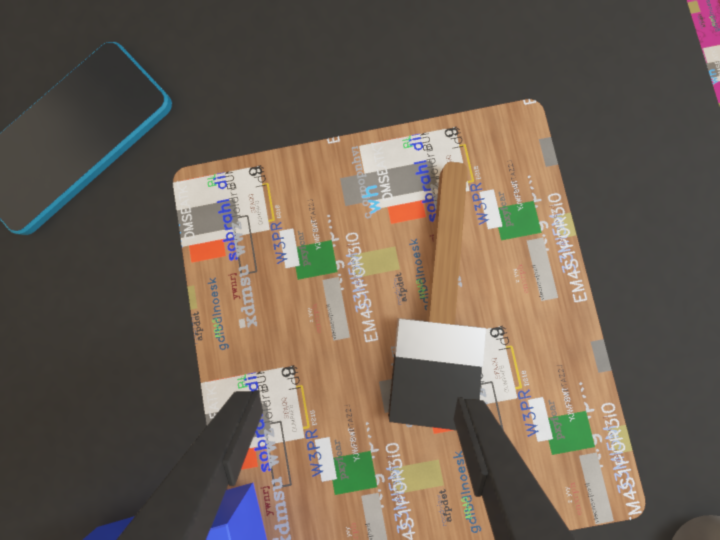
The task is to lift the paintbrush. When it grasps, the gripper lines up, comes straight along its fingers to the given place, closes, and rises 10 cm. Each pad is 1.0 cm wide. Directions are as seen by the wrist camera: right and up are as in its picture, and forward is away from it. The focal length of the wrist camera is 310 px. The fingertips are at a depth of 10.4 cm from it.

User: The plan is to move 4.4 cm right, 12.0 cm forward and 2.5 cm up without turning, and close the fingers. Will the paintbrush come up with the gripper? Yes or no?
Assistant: Yes
